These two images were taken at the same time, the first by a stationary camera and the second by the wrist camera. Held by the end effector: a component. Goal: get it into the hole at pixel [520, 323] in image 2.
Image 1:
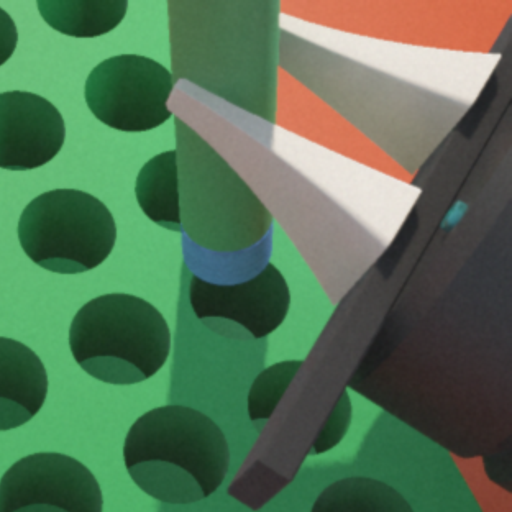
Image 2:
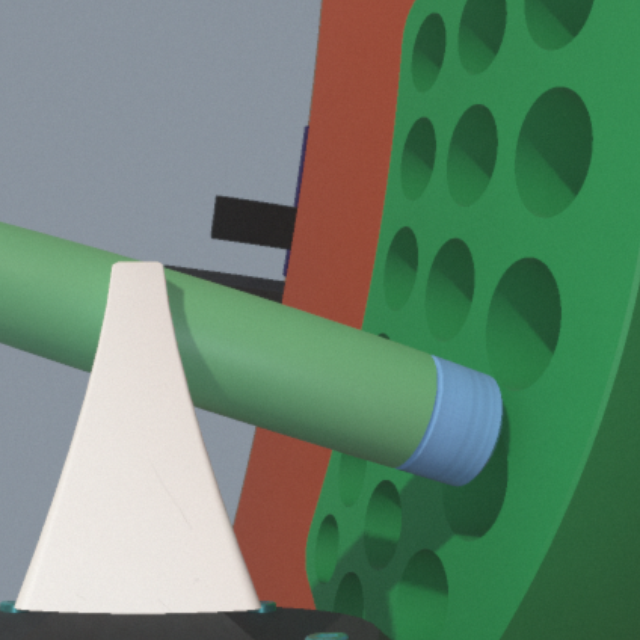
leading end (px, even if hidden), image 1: (226, 250)
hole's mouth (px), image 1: (183, 190)
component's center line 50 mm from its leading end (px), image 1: (224, 88)
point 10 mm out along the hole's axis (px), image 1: (190, 164)
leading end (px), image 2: (474, 431)
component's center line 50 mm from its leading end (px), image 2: (177, 336)
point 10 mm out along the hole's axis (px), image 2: (469, 313)
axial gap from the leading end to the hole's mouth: 3.5 mm
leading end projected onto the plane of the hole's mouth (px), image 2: (491, 433)
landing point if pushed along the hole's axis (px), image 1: (224, 258)

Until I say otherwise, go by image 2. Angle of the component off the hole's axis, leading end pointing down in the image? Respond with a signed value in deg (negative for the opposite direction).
10

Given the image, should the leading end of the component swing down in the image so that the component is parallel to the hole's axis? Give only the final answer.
no

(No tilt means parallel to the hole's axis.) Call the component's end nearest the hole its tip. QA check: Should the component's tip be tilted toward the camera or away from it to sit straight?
The tip should be tilted 4° away from the camera.

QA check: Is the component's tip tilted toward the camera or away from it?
The tip is tilted 4° toward the camera.

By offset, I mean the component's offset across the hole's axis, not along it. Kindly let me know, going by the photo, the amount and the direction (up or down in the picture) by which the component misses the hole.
Down, 17.7 mm

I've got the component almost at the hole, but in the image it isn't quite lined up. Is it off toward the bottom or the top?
bottom

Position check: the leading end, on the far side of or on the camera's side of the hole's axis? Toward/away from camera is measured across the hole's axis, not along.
far side

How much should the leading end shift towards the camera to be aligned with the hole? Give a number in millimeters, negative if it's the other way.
4.0
